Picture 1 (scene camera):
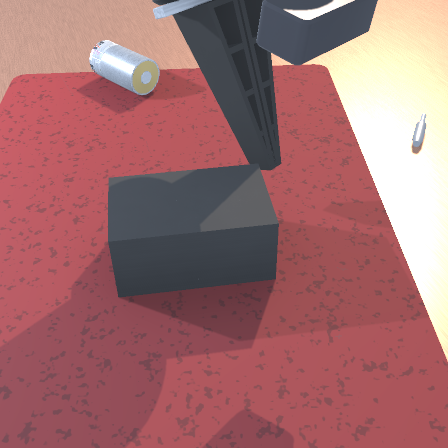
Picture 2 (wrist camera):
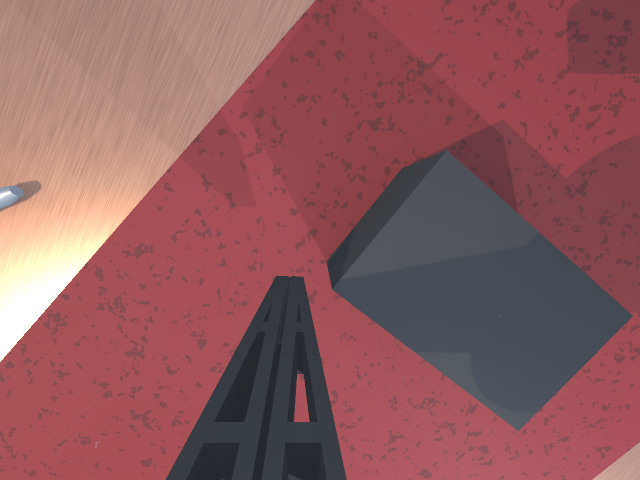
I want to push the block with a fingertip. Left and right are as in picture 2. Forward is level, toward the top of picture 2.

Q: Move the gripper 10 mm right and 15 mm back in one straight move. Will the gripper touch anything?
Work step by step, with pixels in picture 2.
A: Path of the gripper's tip: [290, 293] to [314, 326]
Height above the table: 30 mm to 30 mm
Nothing is in the way.
Answer: No.
